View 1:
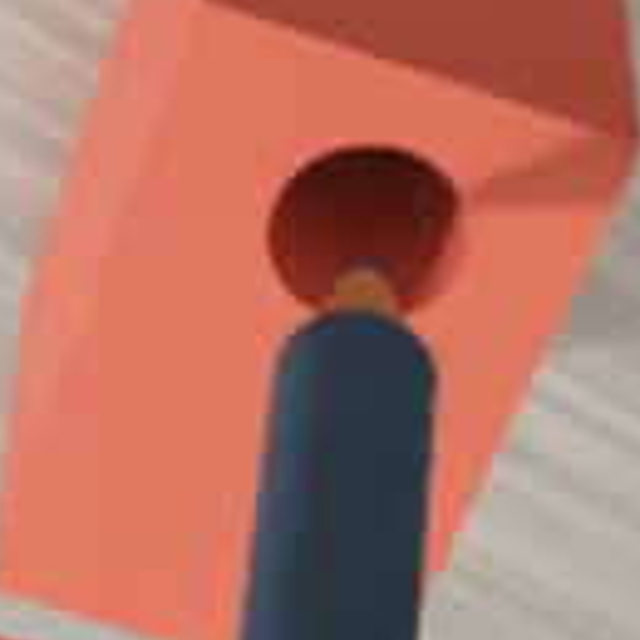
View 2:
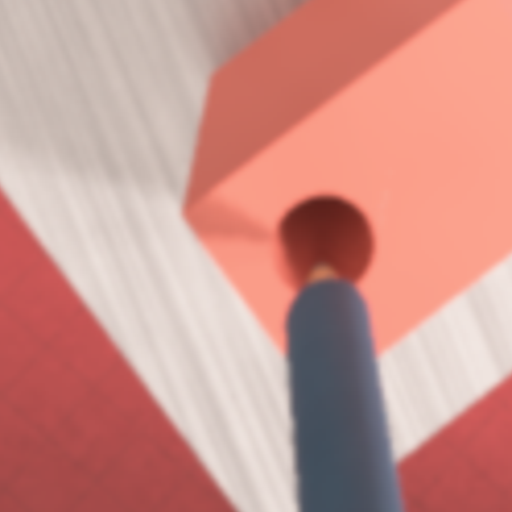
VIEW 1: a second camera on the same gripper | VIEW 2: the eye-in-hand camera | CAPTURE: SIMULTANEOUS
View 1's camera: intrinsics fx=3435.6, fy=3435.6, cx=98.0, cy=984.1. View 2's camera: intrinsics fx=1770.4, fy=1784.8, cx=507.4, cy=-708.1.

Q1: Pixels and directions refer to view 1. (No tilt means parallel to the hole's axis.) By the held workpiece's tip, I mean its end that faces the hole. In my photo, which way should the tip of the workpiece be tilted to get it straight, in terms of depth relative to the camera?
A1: Away from the camera
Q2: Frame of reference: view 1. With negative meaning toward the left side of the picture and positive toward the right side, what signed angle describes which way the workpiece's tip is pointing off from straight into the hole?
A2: +3.5°
